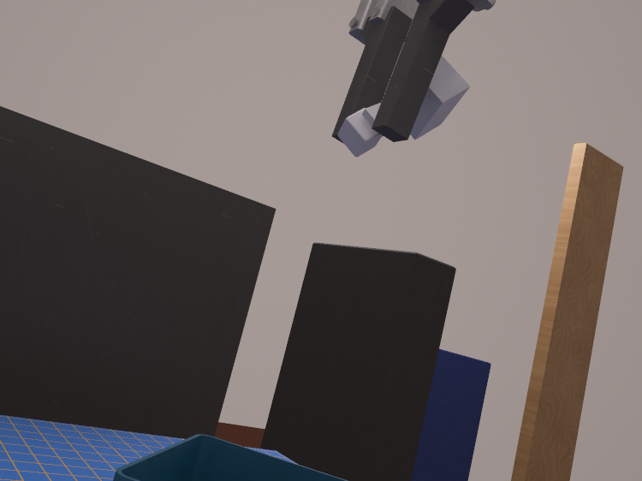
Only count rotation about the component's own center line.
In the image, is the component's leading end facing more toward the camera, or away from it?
Toward
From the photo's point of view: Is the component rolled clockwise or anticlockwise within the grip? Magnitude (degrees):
29 deg anticlockwise
